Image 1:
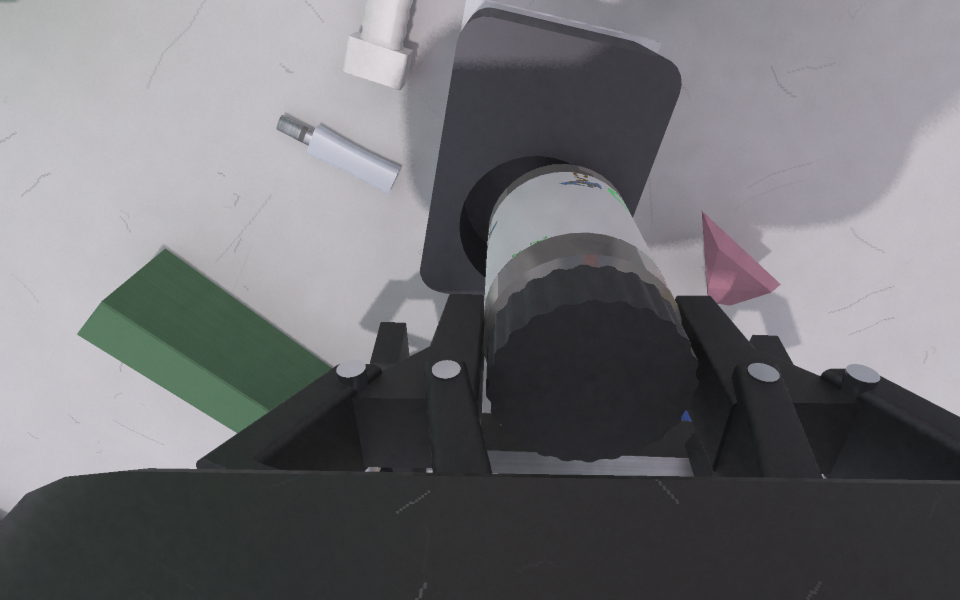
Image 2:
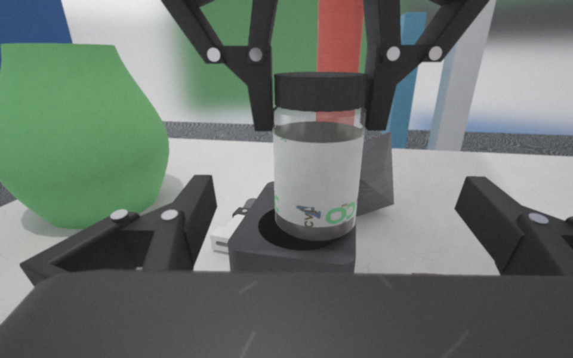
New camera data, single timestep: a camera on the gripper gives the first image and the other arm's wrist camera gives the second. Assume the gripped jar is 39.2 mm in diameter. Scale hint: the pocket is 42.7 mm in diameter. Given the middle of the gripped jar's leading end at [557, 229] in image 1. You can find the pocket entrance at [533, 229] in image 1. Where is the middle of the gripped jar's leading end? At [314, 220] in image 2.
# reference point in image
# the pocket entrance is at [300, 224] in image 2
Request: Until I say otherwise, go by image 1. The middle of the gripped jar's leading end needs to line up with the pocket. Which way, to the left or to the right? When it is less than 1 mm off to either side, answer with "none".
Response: Left
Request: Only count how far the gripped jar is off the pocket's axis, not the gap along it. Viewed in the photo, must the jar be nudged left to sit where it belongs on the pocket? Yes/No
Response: Yes
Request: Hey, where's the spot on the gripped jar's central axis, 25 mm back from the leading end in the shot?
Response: [566, 271]
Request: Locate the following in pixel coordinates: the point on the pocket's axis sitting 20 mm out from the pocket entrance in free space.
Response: [536, 261]
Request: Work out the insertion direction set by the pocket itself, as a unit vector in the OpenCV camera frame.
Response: [0.03, -0.52, 0.85]
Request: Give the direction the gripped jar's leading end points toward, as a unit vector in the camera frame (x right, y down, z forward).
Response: [0.03, -0.52, 0.85]
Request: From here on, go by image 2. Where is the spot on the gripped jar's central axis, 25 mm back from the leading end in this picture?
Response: [316, 173]
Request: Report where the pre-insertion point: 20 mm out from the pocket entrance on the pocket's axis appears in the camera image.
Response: [301, 187]
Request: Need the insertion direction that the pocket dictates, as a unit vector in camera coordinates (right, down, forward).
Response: [0.01, 0.92, 0.39]
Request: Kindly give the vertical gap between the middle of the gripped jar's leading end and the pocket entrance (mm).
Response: 1.7
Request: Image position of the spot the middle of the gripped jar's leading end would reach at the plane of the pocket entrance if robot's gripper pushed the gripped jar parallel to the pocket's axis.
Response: [314, 223]
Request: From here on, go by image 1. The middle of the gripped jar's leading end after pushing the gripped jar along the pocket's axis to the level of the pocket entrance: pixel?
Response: [556, 227]
